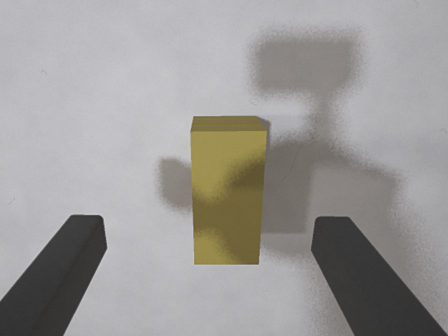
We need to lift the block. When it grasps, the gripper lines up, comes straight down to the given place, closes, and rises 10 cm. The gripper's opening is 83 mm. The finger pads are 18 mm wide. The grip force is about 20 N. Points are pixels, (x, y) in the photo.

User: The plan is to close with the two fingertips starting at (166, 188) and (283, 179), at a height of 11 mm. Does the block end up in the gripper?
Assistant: Yes.
